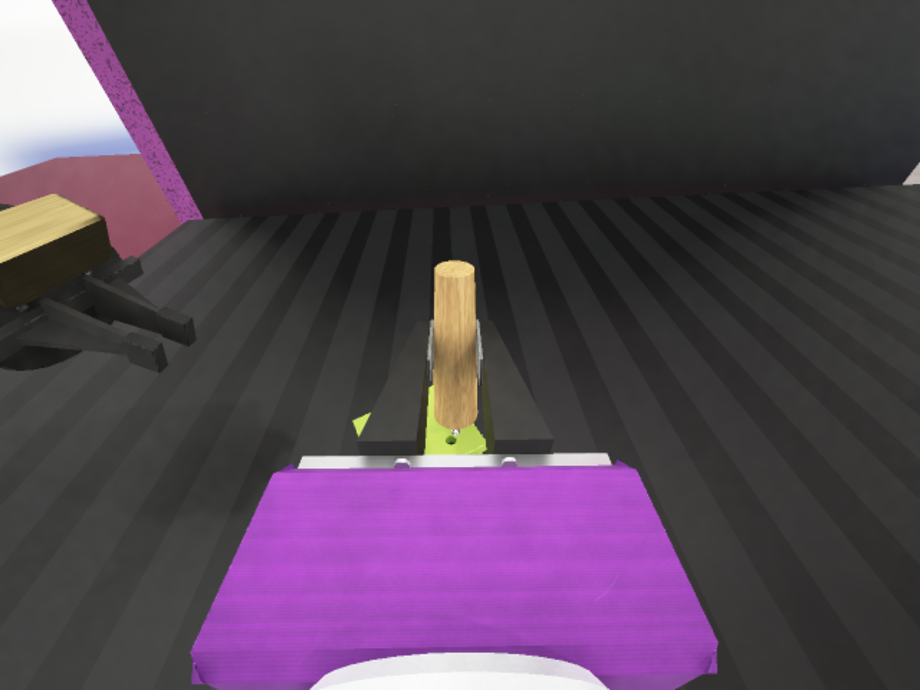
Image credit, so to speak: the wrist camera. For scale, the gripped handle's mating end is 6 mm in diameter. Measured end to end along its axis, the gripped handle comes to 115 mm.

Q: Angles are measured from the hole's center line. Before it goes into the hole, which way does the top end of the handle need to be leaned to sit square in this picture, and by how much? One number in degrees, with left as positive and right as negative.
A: 3°

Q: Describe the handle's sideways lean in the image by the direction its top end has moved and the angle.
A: Right, 3°

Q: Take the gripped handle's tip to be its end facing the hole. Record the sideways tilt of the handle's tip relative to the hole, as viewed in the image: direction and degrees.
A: Left, 3°

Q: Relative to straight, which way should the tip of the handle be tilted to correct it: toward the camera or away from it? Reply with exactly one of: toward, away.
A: away

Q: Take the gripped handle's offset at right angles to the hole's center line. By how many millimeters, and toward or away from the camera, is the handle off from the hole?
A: 3.4 mm away from the camera.

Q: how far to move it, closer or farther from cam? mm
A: closer, 3.4 mm

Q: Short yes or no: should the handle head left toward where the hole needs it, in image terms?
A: Yes

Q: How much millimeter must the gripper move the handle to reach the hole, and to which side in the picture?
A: 3.4 mm to the left
